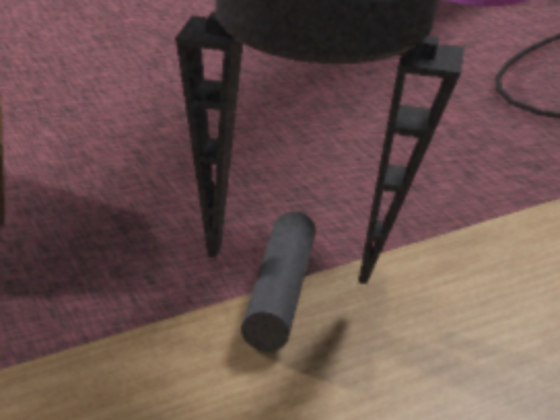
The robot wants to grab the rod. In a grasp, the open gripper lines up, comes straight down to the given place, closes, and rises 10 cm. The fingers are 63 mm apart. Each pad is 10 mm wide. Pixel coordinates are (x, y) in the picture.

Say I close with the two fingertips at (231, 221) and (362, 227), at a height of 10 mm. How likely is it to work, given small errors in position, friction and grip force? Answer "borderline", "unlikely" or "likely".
unlikely
